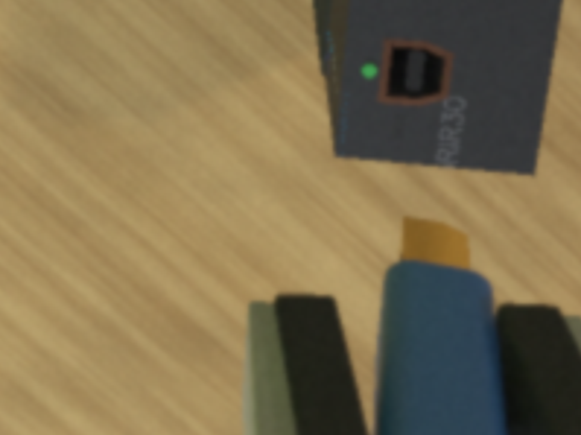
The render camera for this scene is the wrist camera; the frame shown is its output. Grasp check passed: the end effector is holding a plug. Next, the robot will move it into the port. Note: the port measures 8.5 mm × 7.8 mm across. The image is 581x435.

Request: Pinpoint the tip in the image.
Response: [432, 248]
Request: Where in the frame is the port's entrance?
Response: [415, 73]
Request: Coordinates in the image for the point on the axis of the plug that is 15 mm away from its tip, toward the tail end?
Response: [434, 336]
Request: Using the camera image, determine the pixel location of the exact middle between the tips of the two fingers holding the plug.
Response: [408, 360]
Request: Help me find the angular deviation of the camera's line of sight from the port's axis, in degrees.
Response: 29
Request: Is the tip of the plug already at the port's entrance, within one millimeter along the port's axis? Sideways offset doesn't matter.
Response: No
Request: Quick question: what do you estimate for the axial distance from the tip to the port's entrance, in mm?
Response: 42
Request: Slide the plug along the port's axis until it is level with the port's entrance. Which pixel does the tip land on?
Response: [392, 70]
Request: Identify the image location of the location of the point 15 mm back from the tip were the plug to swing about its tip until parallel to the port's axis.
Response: [452, 338]
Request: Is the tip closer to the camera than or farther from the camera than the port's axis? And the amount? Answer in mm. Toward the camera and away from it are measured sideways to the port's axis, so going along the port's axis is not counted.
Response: 1 mm closer
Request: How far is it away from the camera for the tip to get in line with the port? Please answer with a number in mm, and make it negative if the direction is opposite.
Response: 1
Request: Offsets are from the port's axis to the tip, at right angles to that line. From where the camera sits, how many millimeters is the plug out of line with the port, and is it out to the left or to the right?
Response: 3 mm, to the left
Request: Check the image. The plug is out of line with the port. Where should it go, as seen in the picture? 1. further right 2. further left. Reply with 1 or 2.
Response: 1
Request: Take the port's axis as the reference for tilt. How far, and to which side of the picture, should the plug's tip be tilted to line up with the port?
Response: 7° to the left
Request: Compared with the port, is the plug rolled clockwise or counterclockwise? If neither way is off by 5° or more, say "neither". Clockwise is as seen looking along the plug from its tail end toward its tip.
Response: neither
